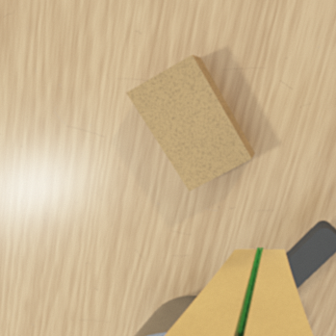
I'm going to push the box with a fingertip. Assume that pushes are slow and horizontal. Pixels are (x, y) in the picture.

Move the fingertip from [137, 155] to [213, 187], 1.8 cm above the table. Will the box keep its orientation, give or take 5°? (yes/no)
no
